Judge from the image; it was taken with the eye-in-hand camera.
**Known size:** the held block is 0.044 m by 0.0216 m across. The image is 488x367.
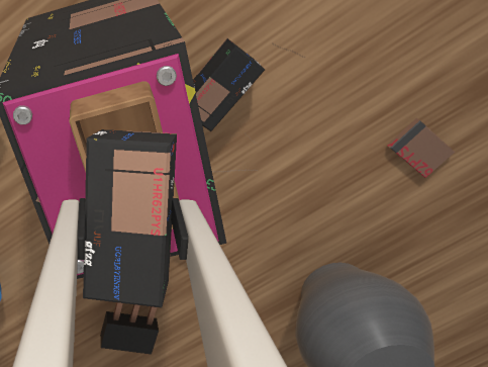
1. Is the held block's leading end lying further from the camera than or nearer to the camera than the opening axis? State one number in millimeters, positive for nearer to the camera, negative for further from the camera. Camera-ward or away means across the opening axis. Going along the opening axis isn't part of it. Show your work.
Leading end at [136, 205], opening at [129, 174]
Gap along the axis ≈ 22.1 mm
Pushed straight in, it lands at [130, 171]
Its miss has a component of 3.0 px nearer to the camera
Scale that way ≈ 2.69 px/mm
Offset = 3.0 / 2.69 = 1.1 mm
Final answer: +1.1

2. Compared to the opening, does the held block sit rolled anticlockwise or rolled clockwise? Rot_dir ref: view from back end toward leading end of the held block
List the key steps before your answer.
Across its leading end, its midline runs from [103, 202] to [170, 208]
Matched to the opening, that would run from [104, 211] to [169, 199]
So it's rolled about 16° clockwise
Final answer: clockwise

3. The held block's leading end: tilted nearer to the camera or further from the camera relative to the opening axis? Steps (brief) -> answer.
Leading end at [136, 205]
20 mm back along its center line: [124, 224]
If it were straight, that would be at [142, 244]
The difference has a component of 19.2 px nearer to the camera
At about 3.22 px/mm, that's 19.2 / 3.22 = 6.0 mm
Its back end leans asin(6.0 / 20) = 17° that way, so its leading end points further from the camera
Final answer: further

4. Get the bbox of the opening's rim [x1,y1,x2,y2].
[75, 101, 179, 239]

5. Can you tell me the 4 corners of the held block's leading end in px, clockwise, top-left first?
[105, 132], [174, 136], [166, 277], [101, 270]

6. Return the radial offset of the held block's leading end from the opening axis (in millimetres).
1.2
